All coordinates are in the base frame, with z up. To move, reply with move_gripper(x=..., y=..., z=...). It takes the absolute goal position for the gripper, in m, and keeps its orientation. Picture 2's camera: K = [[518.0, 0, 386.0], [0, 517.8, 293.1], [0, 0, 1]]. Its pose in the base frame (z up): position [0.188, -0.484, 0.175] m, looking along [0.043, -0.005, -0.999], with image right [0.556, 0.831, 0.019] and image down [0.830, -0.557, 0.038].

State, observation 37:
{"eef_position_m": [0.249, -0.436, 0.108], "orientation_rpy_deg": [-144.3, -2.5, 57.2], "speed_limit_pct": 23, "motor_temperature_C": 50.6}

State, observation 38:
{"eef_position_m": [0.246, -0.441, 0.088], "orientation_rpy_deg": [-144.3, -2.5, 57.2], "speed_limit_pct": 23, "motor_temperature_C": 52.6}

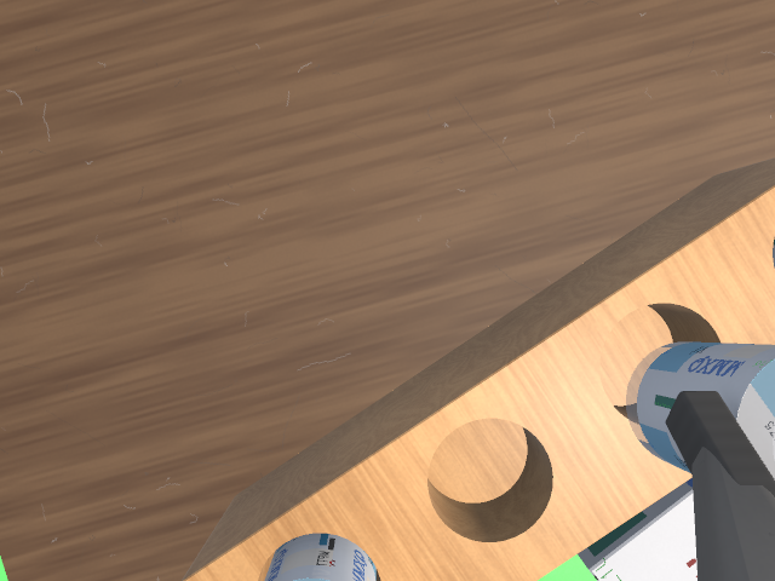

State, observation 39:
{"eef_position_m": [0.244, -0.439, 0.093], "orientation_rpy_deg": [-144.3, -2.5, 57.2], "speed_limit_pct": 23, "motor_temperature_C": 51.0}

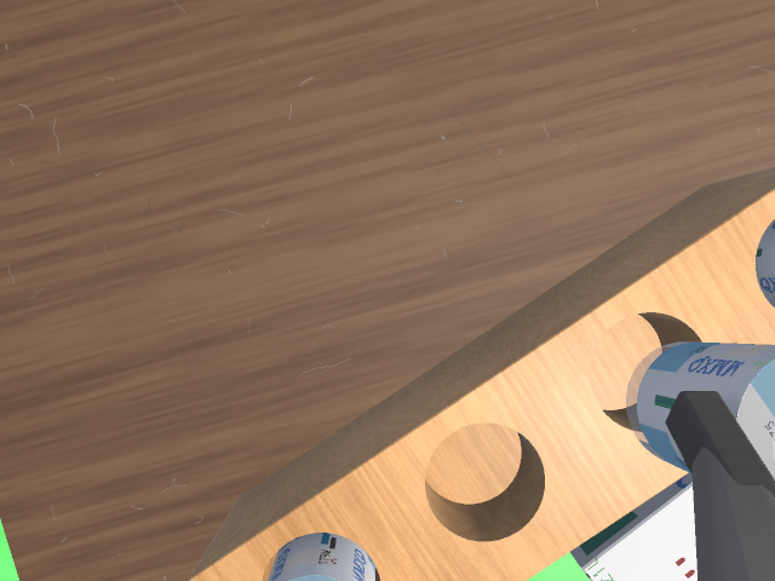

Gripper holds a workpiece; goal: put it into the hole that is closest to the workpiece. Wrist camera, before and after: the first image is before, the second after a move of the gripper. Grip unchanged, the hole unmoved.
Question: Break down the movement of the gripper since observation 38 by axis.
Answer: [-0.002, 0.002, 0.005]
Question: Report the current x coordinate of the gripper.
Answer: 0.244
